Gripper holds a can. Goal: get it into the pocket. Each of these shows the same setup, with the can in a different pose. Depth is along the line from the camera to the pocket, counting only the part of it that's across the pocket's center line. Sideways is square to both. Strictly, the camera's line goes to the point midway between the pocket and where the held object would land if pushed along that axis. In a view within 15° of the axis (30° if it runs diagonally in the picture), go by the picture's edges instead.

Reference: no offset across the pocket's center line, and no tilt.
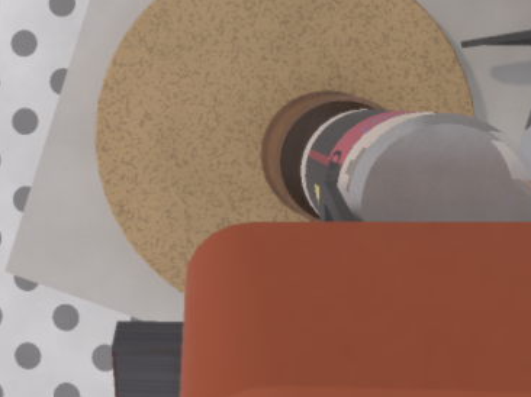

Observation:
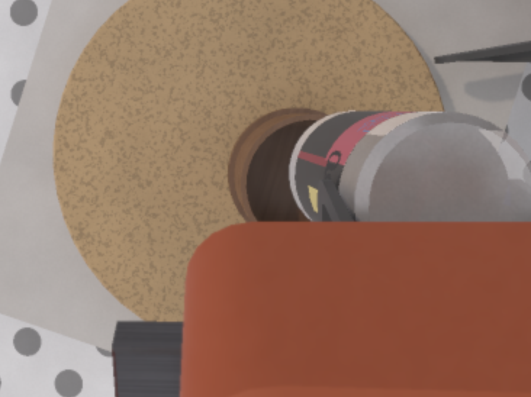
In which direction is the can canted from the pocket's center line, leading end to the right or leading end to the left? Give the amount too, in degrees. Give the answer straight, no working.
Left, 3°
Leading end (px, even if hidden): (349, 172)

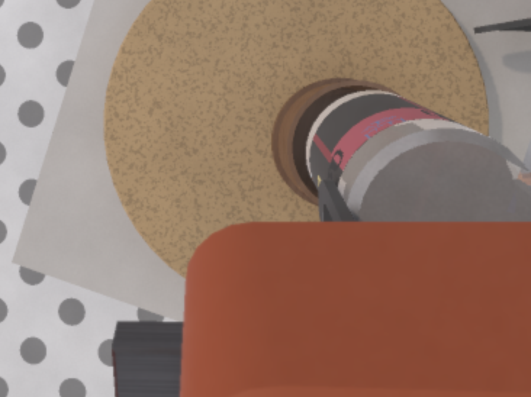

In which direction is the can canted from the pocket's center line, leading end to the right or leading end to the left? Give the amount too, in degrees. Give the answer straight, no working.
Right, 2°
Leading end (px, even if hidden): (368, 151)

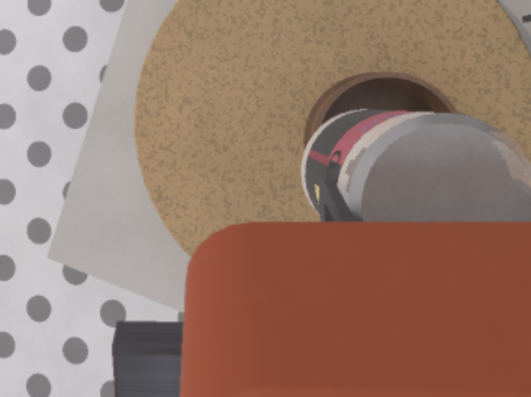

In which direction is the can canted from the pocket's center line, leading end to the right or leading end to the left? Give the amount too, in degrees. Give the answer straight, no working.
Left, 7°
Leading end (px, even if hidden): (362, 171)

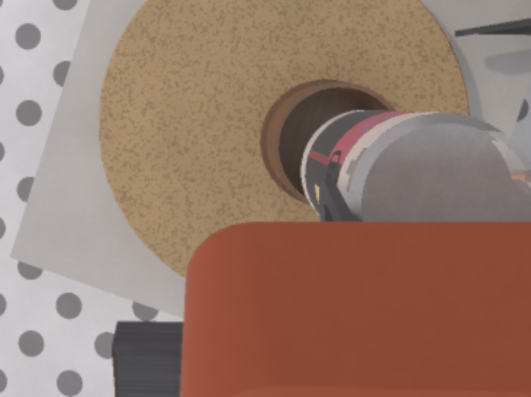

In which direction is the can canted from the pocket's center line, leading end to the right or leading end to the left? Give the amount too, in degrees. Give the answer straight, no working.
0°
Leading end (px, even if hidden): (362, 171)

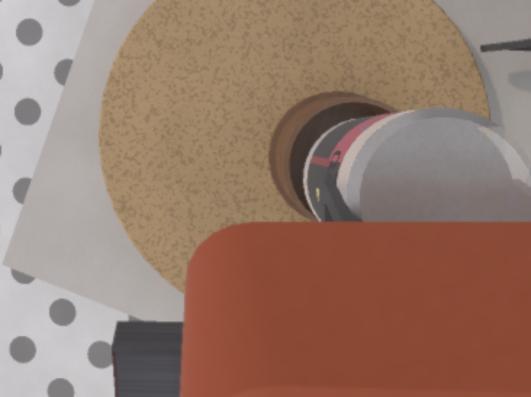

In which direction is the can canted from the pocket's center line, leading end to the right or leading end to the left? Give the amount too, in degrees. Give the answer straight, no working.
Right, 1°
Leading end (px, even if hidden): (365, 179)

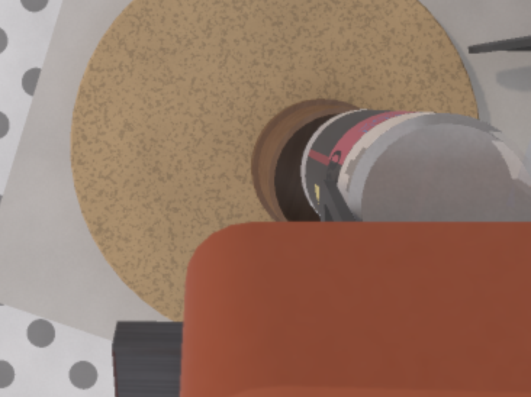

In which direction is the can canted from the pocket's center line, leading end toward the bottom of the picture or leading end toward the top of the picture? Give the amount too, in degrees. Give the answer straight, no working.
0°
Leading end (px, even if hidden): (362, 171)

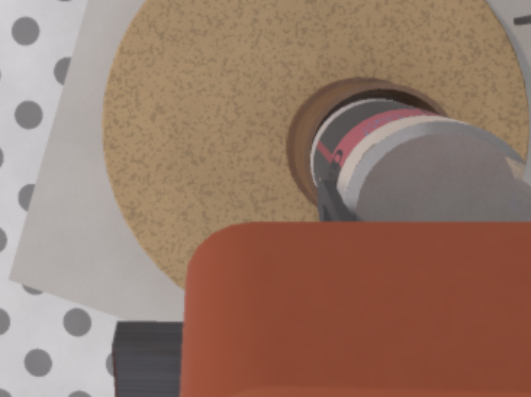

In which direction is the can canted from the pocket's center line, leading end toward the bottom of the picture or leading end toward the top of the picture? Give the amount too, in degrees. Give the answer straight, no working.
Up, 4°
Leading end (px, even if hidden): (373, 160)
